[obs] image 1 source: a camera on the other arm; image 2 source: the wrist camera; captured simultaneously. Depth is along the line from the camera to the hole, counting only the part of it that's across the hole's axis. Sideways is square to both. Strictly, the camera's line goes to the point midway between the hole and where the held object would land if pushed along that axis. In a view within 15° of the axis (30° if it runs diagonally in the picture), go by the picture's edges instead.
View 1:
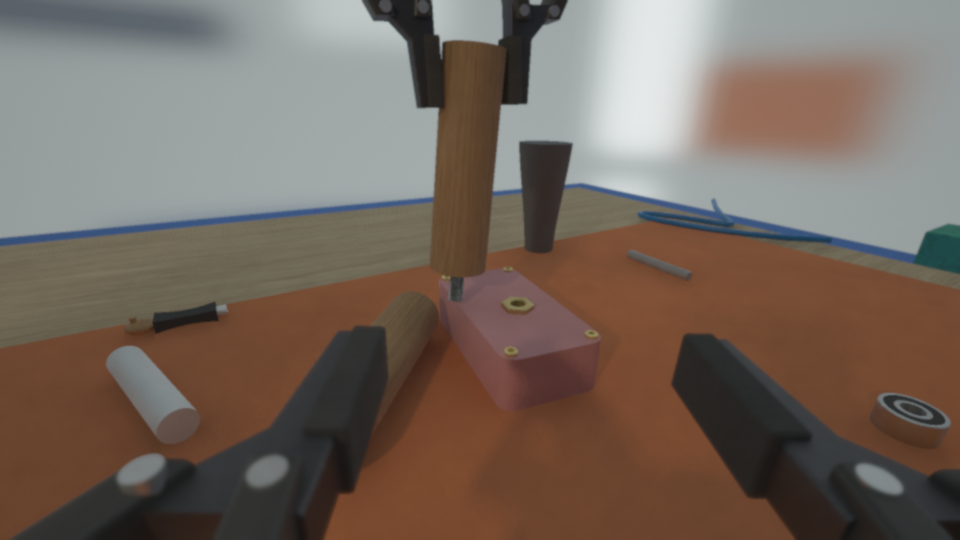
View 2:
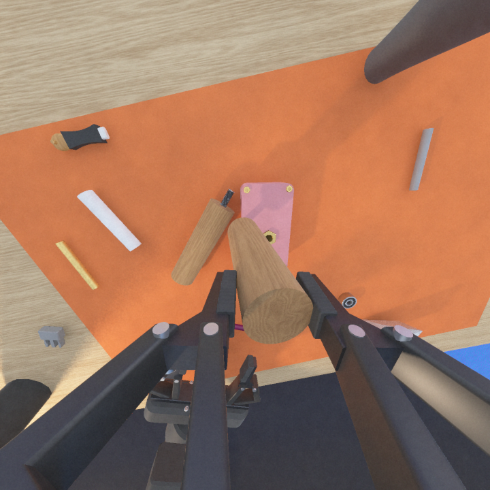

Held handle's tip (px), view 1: (455, 299)
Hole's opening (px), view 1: (517, 302)
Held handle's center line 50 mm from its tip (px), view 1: (462, 210)
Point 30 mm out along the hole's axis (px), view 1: (520, 251)
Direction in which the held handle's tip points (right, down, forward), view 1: [-0.09, 0.94, 0.33]
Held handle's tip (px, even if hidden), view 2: (240, 226)
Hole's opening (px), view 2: (268, 238)
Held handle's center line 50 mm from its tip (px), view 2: (248, 244)
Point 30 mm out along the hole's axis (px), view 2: (275, 249)
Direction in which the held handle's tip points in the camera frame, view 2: [-0.14, -0.39, 0.91]
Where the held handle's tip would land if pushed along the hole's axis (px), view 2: (240, 226)
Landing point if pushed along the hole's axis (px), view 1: (455, 300)
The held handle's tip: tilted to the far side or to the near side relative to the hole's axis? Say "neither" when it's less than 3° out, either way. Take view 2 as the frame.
neither
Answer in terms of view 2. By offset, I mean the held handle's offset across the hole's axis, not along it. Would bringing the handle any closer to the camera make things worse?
Yes
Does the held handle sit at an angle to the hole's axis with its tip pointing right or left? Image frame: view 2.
Left
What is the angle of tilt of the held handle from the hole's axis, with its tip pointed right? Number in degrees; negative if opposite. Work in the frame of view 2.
-3.7
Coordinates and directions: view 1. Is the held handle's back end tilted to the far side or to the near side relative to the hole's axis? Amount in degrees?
Far side, 1.1°
